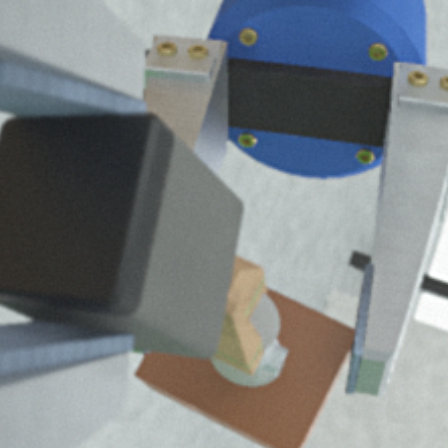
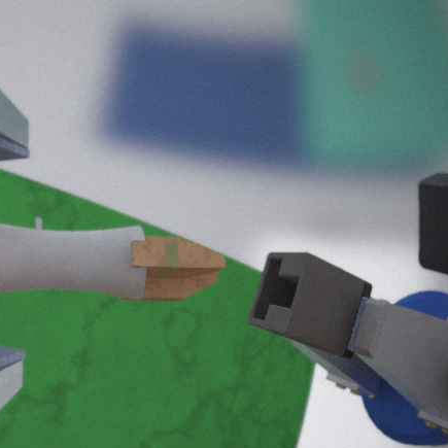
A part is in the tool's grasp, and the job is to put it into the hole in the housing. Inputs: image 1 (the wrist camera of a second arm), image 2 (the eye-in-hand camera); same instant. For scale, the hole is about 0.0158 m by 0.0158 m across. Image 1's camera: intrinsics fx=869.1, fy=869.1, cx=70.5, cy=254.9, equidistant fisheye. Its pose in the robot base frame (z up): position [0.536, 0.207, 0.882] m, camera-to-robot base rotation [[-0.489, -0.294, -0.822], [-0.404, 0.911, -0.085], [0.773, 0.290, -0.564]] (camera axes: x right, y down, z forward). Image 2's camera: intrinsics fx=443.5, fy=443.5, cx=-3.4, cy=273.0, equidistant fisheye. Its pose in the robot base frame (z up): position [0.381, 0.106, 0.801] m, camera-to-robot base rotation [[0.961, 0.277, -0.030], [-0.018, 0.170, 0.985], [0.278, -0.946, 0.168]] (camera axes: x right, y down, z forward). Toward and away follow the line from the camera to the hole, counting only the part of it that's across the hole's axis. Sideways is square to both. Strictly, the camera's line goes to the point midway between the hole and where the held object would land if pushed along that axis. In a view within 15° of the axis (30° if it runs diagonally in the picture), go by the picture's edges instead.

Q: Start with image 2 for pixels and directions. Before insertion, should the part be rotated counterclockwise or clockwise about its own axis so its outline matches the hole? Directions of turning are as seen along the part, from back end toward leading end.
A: clockwise
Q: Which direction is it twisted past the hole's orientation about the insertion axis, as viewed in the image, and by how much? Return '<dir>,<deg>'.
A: counterclockwise,16
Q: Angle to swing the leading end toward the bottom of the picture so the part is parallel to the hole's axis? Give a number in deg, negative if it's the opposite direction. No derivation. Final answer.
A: 17
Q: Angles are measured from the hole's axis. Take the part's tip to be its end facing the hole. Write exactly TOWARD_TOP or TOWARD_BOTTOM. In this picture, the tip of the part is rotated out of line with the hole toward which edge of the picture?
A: TOWARD_TOP
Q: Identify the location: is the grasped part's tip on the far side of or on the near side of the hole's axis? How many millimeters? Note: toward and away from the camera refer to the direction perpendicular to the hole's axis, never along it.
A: near side, 4 mm
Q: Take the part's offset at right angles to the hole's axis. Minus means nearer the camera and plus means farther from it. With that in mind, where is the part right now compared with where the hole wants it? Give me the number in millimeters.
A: -4 mm
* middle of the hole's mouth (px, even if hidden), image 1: [158, 271]
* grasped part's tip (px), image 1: [222, 286]
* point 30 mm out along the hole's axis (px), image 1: [244, 329]
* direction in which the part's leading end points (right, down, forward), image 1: [-0.26, -0.29, -0.92]
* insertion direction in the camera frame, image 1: [-0.52, -0.30, -0.80]
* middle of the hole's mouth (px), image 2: [276, 290]
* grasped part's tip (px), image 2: [219, 265]
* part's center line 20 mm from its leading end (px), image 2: [134, 262]
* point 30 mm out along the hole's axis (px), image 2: [171, 249]
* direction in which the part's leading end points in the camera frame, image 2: [1.00, 0.03, -0.07]
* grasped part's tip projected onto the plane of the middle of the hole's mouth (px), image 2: [284, 291]
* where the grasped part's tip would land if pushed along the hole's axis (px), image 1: [164, 243]
